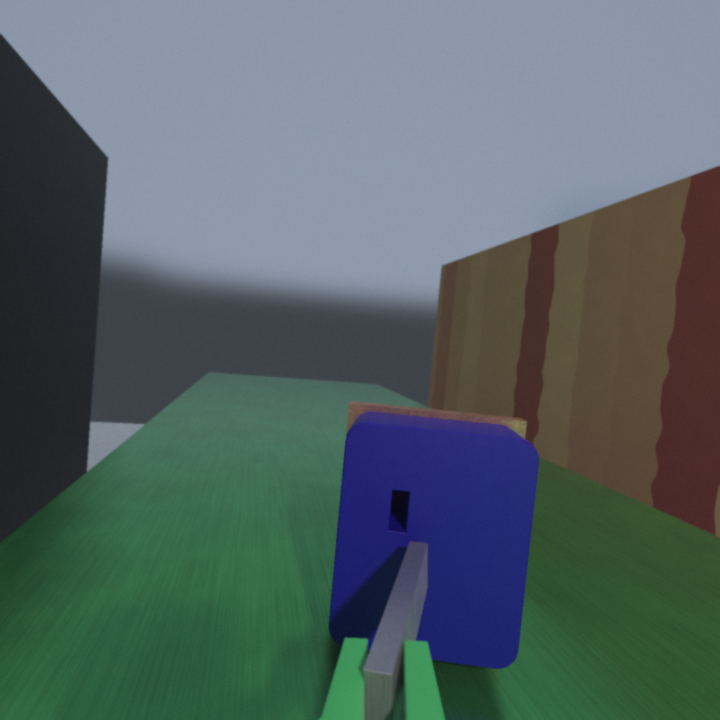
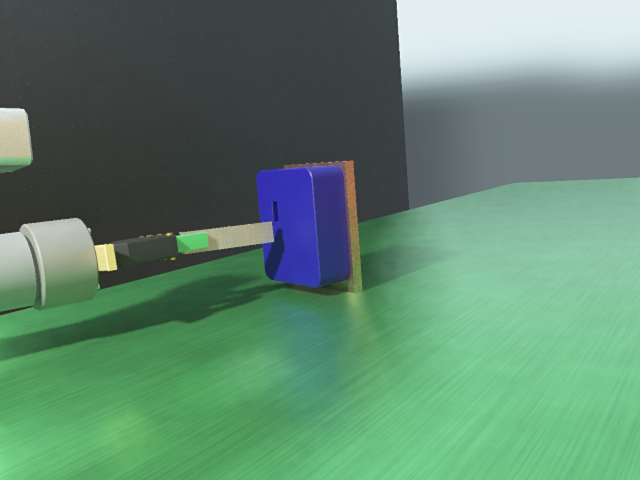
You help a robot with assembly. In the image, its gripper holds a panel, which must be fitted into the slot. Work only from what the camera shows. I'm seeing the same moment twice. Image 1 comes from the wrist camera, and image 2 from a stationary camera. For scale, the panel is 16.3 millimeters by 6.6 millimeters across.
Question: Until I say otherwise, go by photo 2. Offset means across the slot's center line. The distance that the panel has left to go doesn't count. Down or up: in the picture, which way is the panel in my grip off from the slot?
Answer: down
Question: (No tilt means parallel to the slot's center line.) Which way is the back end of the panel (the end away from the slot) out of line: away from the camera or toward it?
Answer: Away from the camera
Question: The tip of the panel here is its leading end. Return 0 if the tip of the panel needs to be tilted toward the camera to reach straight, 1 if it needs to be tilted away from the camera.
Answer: 1
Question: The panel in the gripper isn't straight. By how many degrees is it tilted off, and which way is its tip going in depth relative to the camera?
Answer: 10°, tip toward the camera
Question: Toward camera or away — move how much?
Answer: 7.0 mm away from the camera.
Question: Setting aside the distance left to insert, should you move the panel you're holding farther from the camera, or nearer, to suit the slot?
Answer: Farther
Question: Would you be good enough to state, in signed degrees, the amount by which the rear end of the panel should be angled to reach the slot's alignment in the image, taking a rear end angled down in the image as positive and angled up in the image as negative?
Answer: +2°
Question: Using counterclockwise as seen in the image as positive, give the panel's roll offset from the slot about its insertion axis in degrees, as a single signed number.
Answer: 5
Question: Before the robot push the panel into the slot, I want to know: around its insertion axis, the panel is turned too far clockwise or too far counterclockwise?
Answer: Too far counterclockwise
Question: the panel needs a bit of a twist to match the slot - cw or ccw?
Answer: cw
